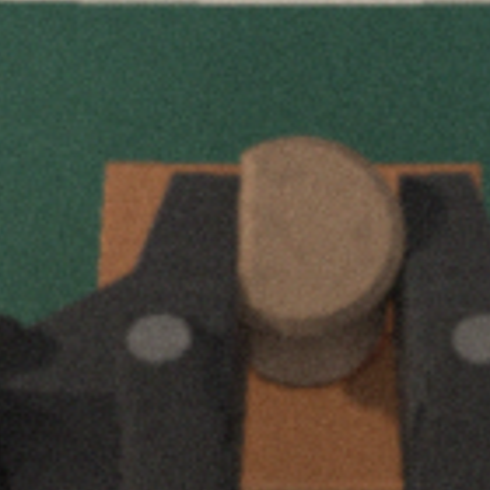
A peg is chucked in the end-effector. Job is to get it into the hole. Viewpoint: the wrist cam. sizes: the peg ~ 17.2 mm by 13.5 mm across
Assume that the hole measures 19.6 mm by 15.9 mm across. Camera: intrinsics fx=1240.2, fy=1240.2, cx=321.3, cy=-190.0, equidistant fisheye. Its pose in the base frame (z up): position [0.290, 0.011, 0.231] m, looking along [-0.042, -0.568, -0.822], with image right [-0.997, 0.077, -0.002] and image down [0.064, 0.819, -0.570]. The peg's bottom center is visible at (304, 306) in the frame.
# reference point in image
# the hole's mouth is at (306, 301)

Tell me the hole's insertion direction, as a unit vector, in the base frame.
[0.00, 0.00, -1.00]

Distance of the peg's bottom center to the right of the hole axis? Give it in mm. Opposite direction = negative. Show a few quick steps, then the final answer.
Bottom at (304, 306), hole at (306, 301)
Gap along the axis ≈ 5.9 mm
Pushed straight in, it lands at (305, 317)
Its miss has a component of 1.3 px to the left
Scale that way ≈ 9.23 px/mm
Offset = 1.3 / 9.23 = 0.1 mm
Final answer: -0.1

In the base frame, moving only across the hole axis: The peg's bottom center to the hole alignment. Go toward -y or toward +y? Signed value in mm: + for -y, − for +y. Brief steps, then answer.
Move to the right ≈ 0.1 mm, along [-1.00, 0.08, 0.00]
Move toward the bottom of the picture ≈ -1.8 mm, along [0.08, 1.00, 0.00]
y: 0.1 × 0.08 + -1.8 × 1.0 = -1.8 mm
Final answer: 1.8

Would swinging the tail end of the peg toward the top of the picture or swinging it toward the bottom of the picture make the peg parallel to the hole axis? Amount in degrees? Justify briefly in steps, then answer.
Bottom at (304, 306)
30 mm back along its center line: (299, 232)
If it were straight, that would be at (298, 232)
The difference has a component of 0.3 px toward the bottom of the picture
At about 11.63 px/mm, that's 0.3 / 11.63 = 0.0 mm
Its tail end leans asin(0.0 / 30) = 0° that way
Final answer: 0°

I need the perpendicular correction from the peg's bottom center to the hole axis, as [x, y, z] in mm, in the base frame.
[-0.3, -1.8, 0.0]

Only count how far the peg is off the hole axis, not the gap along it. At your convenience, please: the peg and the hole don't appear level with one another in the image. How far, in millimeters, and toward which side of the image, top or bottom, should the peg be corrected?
Toward the top, 1.8 mm

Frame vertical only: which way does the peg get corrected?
Toward the top

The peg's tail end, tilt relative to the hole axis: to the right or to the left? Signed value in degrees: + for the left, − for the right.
0
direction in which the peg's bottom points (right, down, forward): [0.00, 0.57, 0.82]
